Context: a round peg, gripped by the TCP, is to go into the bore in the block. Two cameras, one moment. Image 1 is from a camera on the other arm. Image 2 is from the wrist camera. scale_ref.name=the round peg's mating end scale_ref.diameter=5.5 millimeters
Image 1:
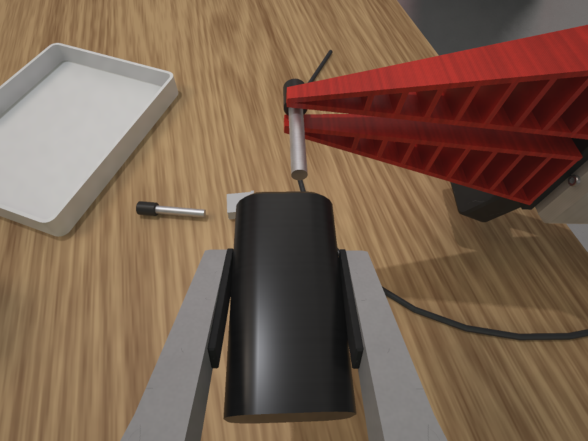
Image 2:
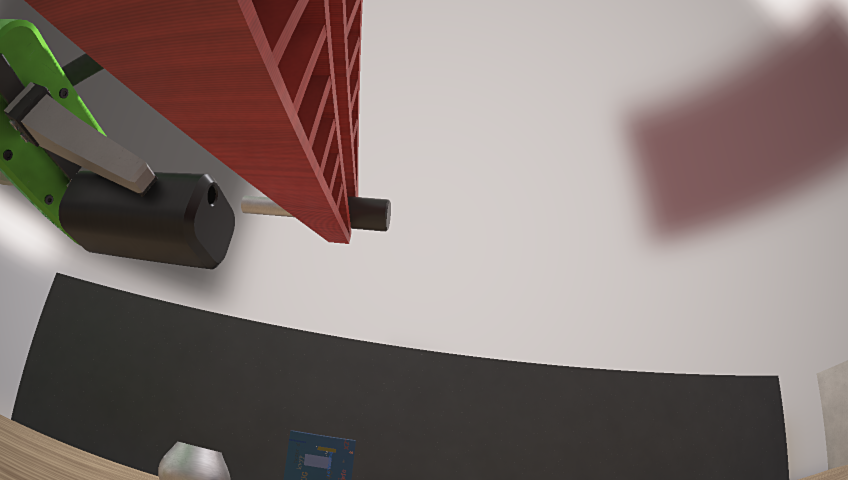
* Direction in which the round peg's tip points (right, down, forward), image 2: [-0.99, -0.09, 0.05]
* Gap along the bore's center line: 10.8 mm
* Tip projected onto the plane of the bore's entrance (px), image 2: (214, 202)
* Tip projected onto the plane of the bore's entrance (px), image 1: (300, 201)
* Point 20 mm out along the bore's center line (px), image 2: (270, 199)
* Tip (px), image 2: (244, 204)
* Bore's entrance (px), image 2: (212, 195)
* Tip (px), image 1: (299, 175)
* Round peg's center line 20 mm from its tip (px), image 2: (305, 208)
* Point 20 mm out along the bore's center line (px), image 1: (305, 152)
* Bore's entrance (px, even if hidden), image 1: (309, 200)
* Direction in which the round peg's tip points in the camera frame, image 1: [0.03, 0.84, -0.55]
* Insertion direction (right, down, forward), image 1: [0.03, 0.84, -0.54]
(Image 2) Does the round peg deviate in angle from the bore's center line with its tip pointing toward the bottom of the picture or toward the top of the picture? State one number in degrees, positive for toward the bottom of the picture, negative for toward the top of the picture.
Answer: 0
